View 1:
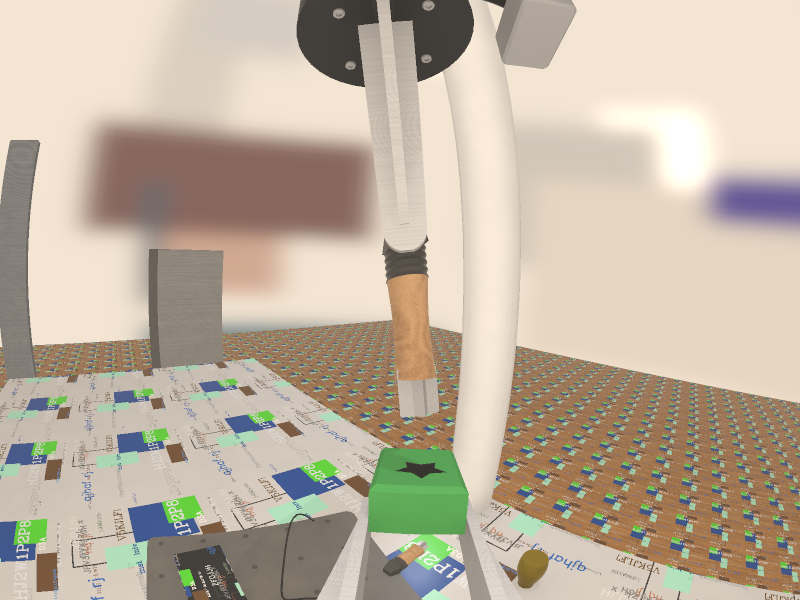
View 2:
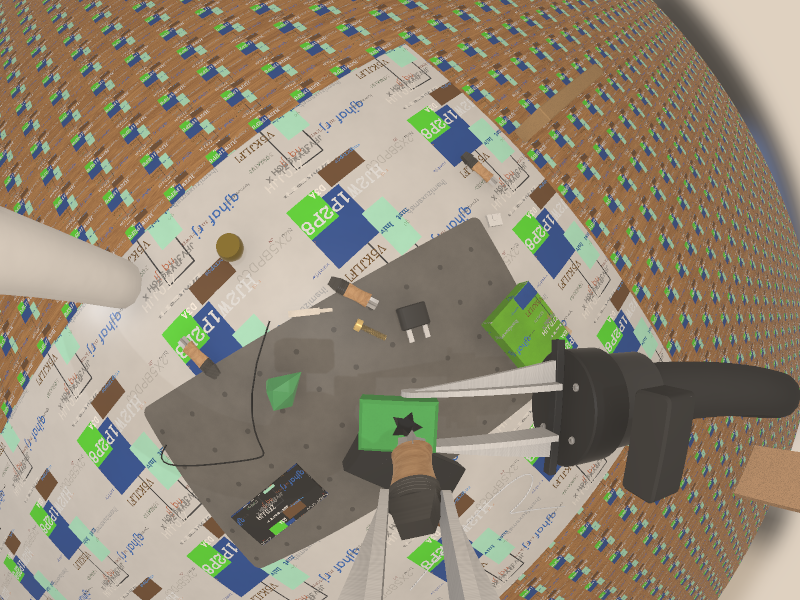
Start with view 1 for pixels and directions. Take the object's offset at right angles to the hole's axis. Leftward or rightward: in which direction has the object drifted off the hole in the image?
Leftward
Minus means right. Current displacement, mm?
1.8 mm
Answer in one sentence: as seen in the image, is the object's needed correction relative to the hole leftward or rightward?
Its needed correction is rightward.
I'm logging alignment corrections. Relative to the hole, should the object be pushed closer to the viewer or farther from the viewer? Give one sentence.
It should be pushed farther from the viewer.
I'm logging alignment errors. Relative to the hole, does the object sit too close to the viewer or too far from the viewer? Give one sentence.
It sits too close to the viewer.
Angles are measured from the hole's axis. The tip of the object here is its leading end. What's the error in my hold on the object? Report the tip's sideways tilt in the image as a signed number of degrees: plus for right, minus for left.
7°
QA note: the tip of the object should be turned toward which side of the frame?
Left
